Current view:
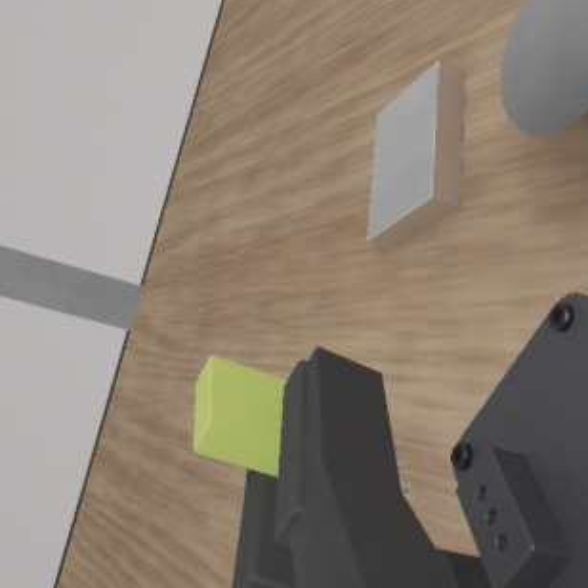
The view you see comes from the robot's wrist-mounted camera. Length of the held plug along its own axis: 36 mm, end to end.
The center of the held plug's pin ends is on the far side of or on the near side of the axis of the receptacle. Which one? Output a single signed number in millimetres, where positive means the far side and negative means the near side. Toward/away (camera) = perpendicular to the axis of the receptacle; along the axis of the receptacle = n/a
+5.0

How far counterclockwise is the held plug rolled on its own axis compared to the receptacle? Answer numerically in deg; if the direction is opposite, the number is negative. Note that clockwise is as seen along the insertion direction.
+2

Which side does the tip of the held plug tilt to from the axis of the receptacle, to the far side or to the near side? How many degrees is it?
5° to the near side
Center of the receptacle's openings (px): (490, 516)
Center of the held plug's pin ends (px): (402, 464)
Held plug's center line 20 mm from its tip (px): (293, 430)
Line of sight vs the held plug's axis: 64°
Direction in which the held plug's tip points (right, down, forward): [0.89, 0.36, 0.28]
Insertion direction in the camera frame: [0.87, 0.32, 0.38]
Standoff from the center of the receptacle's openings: 15.4 mm
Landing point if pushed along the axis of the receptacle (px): (478, 482)
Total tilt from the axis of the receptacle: 6°
